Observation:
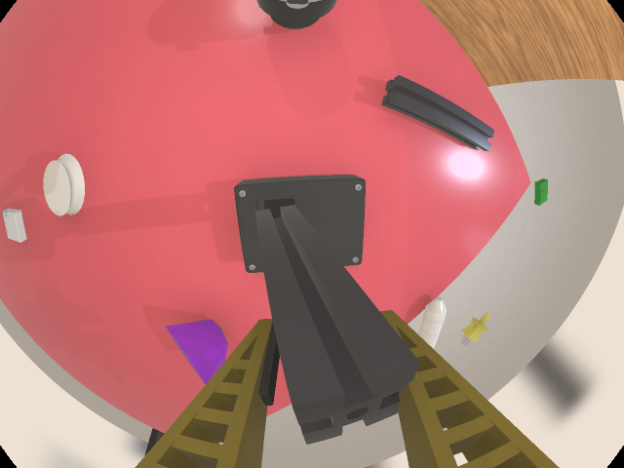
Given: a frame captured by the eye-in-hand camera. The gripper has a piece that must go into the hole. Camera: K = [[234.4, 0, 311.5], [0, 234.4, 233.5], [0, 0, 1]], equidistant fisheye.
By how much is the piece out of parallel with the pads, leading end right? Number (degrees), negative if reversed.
-15

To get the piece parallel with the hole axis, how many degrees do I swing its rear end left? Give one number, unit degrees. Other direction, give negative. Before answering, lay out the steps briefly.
Leading end at (277,226)
50 mm back along its center line: (297,277)
If it were straight, that would be at (272,279)
The difference has a component of 24.7 px right
At about 3.14 px/mm, that's 24.7 / 3.14 = 7.9 mm
Its rear end leans asin(7.9 / 50) = 9° that way, so its leading end points left
Answer: 9

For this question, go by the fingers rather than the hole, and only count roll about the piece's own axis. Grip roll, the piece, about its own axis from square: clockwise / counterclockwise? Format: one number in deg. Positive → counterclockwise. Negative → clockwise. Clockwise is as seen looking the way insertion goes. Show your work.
Across its leading end, its midline runs from (258,229) to (296,223)
Square in the fingers, that would run from (258,230) to (296,223)
So it's rolled about 0°
Answer: 0

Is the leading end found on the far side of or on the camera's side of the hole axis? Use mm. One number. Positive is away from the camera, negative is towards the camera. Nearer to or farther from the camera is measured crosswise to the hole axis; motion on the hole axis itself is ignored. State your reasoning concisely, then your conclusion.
Leading end at (277,226), hole at (278,216)
Gap along the axis ≈ 26.9 mm
Pushed straight in, it lands at (278,212)
Its miss has a component of 3.9 px towards the camera
Scale that way ≈ 1.54 px/mm
Offset = 3.9 / 1.54 = 2.5 mm
Answer: -2.5

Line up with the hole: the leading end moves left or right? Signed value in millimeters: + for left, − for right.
-0.3

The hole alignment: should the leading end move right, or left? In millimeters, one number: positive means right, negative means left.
0.3
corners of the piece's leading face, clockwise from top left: (255,211), (294,204), (298,241), (261,247)
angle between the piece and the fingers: 15°
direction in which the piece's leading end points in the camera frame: [-0.26, -0.35, 0.90]
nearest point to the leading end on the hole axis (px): (277,231)
